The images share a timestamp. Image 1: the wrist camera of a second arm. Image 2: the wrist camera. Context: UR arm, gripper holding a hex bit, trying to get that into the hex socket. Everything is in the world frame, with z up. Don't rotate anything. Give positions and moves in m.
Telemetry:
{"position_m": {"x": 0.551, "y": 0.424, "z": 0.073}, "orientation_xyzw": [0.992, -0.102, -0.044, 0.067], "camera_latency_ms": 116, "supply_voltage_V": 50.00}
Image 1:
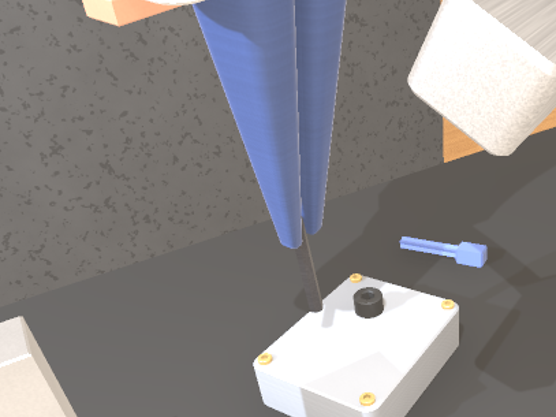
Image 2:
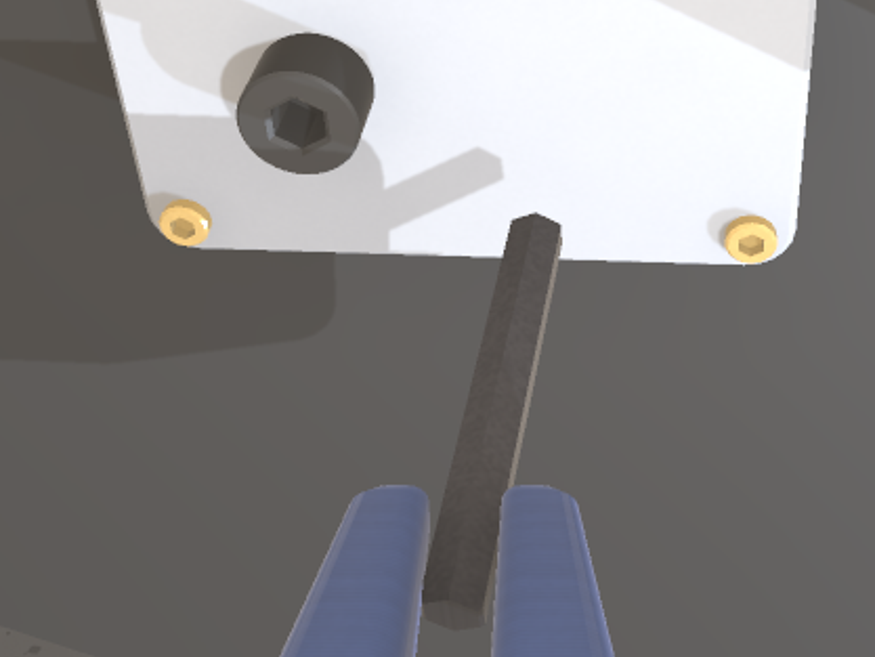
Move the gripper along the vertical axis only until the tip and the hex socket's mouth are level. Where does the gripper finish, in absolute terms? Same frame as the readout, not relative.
{"x": 0.551, "y": 0.424, "z": 0.066}
